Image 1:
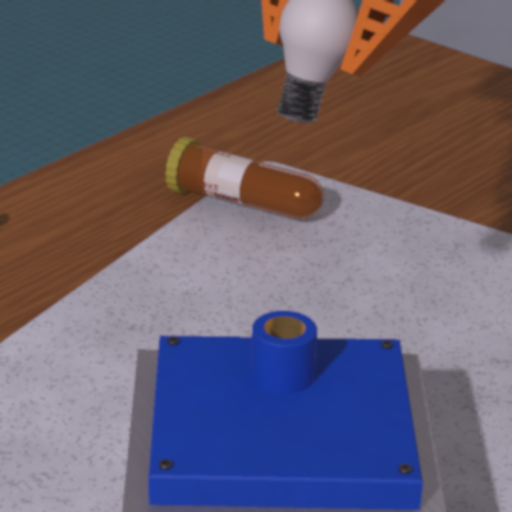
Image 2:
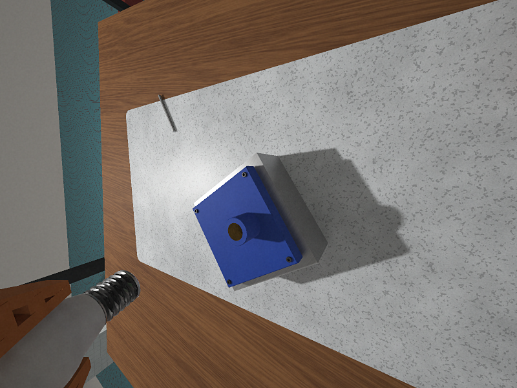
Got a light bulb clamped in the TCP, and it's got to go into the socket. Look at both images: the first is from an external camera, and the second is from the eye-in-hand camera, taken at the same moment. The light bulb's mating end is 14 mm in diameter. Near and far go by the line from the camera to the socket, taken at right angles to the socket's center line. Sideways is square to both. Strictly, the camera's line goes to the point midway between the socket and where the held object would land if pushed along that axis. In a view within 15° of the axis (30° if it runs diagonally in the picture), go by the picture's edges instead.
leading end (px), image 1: (296, 115)
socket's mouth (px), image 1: (284, 327)
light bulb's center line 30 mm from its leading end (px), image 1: (320, 26)
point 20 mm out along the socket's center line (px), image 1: (287, 279)
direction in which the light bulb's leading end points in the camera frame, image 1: [-0.22, 0.87, 0.44]
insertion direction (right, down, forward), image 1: [0.00, 0.81, 0.58]
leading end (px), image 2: (128, 283)
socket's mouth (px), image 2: (235, 231)
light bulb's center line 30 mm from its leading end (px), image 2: (21, 361)
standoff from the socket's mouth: 79.0 mm
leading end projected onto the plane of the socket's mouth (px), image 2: (239, 230)
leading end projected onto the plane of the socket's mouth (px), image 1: (286, 319)
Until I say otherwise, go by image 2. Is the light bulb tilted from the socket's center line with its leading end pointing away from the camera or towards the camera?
away
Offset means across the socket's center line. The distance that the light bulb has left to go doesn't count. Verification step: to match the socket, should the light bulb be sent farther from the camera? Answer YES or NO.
YES
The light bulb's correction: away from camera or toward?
Away from the camera.
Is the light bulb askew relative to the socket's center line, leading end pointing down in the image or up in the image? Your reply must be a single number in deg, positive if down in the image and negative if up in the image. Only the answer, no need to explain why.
-12
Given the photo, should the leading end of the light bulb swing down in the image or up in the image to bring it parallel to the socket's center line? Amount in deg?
down, 12°
